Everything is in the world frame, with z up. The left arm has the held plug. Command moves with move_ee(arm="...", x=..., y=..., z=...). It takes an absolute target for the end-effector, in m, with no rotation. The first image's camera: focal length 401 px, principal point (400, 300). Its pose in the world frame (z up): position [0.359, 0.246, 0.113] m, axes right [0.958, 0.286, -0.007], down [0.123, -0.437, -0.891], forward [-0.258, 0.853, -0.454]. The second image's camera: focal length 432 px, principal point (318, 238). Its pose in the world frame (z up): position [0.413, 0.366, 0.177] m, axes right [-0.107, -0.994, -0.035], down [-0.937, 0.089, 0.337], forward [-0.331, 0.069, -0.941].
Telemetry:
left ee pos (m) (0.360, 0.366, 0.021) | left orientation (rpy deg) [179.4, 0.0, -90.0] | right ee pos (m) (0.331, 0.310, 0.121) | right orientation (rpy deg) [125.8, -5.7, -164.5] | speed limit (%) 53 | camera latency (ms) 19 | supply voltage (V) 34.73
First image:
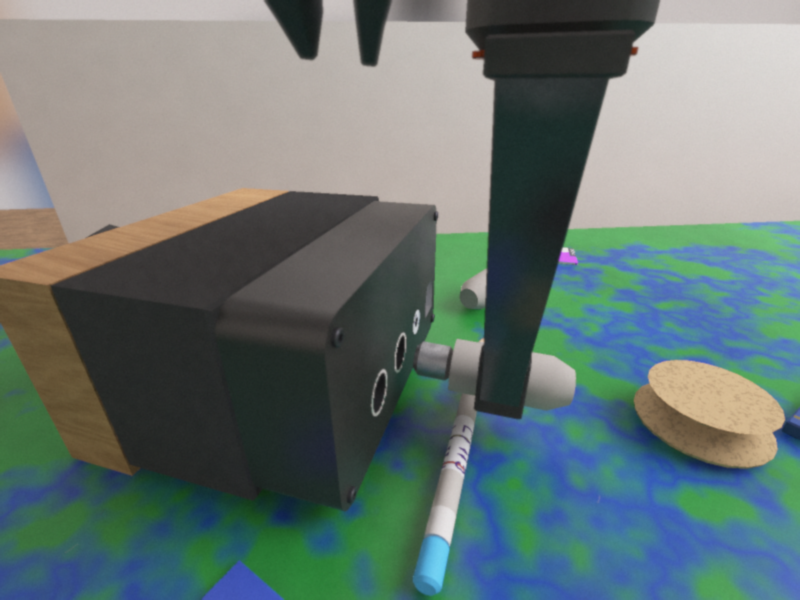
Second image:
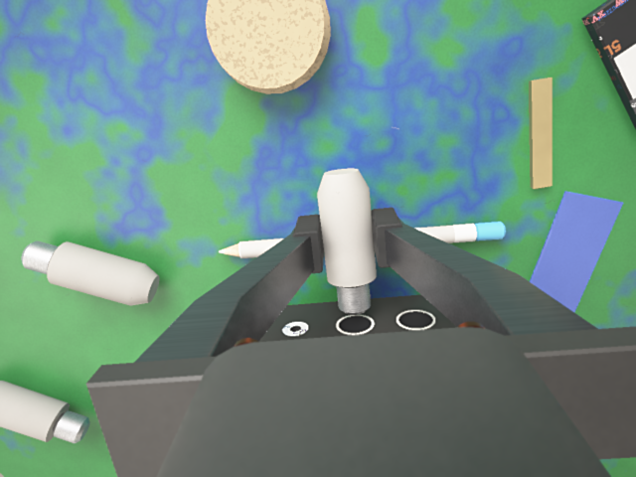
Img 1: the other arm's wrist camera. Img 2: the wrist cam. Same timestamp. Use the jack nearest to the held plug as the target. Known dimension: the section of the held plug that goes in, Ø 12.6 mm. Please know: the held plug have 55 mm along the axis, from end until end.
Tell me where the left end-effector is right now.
(0.360, 0.366, 0.021)
